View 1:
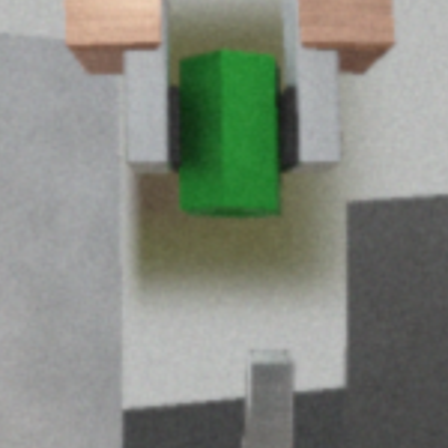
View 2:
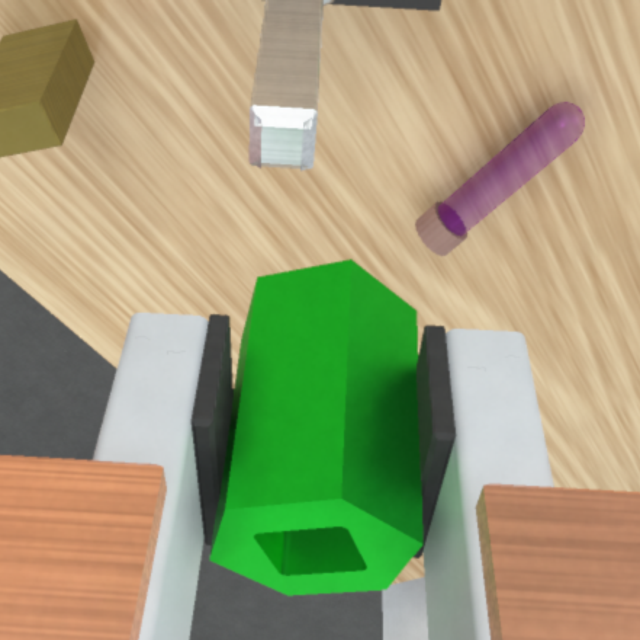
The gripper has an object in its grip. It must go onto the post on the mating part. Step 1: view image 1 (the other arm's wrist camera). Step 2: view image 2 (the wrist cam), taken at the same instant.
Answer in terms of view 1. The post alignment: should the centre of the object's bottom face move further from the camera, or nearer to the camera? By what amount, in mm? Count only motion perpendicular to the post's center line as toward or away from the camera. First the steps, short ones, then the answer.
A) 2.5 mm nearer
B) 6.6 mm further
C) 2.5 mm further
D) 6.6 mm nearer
View 1: leading end at (232, 213), post at (269, 351)
View 2: leading end at (326, 323), post at (281, 146)
Let g be the gap along the axis, d the offset away from view 1's camera, and s the offset to the right in view 1
s ≈ -7.7 mm
In view 1 it looks 28.5 mm out along the axis: 1.0 g + 0.1 d = 28.5
In view 2 it looks 20.5 mm out along the axis: 0.54 g + 0.84 d + 0.01 s = 20.5
Solving: g = 27.8 mm, d = 6.6 mm
Answer: D

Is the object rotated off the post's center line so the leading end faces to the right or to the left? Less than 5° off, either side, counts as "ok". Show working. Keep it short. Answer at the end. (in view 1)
Leading end at (232, 213)
30 mm back along its center line: (231, 74)
If it were straight, that would be at (228, 72)
The difference has a component of 2.7 px to the right
At about 4.69 px/mm, that's 2.7 / 4.69 = 0.6 mm
Its back end leans asin(0.6 / 30) = 1° that way, so its leading end points to the left
Answer: ok

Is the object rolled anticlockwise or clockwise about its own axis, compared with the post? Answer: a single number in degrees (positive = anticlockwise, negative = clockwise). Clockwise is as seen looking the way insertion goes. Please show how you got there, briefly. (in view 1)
Across its leading end, its midline runs from (183, 210) to (279, 216)
Matched to the post, that would run from (180, 212) to (283, 214)
So it's rolled about 20° anticlockwise
Answer: 20

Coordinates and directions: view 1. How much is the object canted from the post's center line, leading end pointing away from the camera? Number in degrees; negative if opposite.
-3

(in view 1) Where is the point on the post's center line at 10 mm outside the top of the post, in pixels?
(270, 301)

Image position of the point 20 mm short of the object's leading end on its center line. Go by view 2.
(317, 454)

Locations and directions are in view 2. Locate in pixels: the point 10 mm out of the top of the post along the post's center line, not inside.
(277, 188)

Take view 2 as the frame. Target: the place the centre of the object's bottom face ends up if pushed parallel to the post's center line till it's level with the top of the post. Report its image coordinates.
(330, 190)

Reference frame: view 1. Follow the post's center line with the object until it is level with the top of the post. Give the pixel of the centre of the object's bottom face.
(232, 347)

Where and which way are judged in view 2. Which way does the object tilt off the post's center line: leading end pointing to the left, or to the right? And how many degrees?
1° right

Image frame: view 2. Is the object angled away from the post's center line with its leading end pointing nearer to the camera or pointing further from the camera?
Nearer

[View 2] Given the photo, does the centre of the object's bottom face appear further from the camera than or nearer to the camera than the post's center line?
Further

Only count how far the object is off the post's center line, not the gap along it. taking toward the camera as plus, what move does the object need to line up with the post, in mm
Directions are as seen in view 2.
+6.8 mm
